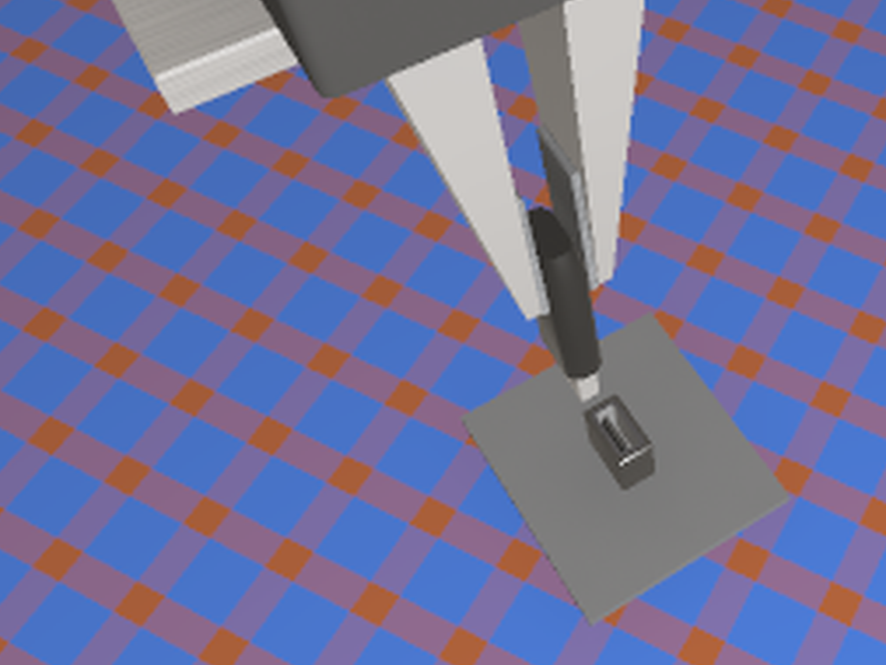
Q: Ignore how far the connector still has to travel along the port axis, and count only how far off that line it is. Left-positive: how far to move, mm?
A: -6.6 mm
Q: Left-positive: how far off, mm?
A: 6.6 mm
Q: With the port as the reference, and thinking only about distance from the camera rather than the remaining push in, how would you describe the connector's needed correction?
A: Further from the camera
